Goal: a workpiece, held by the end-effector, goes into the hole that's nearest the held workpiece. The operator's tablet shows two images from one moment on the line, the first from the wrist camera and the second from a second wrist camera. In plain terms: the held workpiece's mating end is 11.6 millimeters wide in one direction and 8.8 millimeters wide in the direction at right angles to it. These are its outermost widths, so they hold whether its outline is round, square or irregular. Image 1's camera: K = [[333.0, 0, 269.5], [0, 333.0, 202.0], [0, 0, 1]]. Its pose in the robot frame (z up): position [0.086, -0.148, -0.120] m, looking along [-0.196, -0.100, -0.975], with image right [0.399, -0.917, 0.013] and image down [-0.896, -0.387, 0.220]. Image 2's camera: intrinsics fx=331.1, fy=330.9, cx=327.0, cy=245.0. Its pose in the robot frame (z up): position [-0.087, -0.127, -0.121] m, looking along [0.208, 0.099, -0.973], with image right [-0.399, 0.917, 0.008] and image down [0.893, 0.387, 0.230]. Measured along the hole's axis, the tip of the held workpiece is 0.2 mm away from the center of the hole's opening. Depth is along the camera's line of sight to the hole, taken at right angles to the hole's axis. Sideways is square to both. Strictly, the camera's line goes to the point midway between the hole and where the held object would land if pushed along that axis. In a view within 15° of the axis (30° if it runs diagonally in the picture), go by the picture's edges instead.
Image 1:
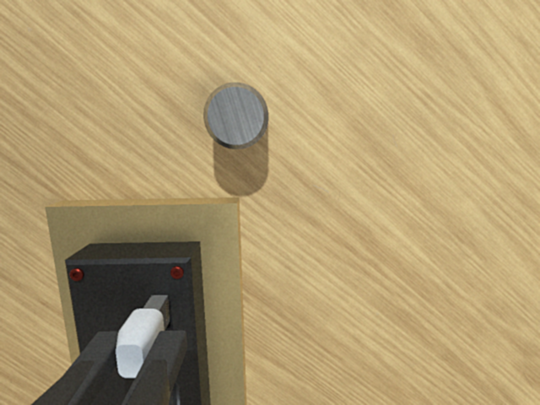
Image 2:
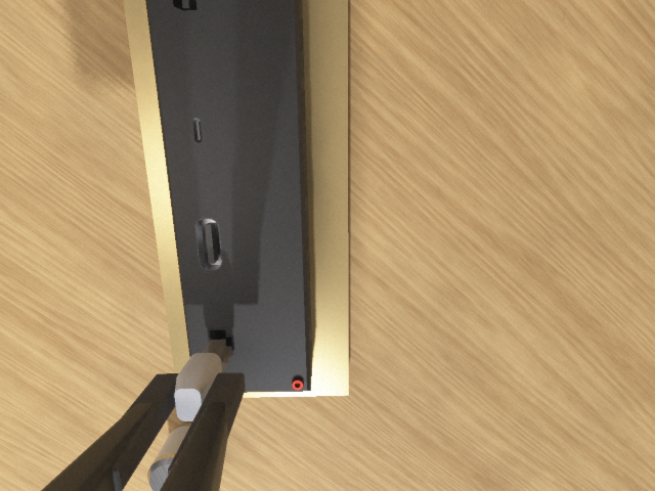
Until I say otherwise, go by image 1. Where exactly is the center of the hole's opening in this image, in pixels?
(161, 315)
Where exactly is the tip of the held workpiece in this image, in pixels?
(161, 307)
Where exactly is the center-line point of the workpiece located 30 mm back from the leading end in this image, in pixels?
(133, 355)
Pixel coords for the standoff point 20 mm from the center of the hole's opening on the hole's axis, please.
(145, 346)
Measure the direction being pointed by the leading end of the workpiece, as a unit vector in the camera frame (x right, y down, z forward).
[-0.01, -0.23, 0.97]
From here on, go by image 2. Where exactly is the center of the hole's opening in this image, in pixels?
(218, 342)
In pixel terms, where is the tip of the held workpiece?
(219, 351)
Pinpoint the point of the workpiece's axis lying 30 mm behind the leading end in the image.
(191, 399)
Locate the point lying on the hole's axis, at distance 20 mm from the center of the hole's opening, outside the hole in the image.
(201, 371)
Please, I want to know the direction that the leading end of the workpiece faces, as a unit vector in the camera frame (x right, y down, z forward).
[-0.01, -0.23, 0.97]
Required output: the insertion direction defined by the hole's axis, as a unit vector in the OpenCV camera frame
[-0.01, -0.23, 0.97]
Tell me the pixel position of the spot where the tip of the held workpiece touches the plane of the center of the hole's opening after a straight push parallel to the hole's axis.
(219, 351)
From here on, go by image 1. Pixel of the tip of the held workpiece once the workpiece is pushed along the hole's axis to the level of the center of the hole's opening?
(161, 307)
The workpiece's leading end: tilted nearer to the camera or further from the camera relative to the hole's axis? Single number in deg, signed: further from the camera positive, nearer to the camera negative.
0
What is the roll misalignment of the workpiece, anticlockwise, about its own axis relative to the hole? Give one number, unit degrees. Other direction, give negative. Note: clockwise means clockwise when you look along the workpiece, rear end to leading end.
0
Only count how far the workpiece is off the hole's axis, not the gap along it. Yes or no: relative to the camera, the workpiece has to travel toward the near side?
No
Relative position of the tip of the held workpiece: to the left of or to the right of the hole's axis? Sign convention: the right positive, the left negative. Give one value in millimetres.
-2
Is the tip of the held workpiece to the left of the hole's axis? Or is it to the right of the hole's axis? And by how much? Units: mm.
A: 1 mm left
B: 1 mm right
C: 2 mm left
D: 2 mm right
C
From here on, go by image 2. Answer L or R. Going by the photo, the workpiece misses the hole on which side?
R
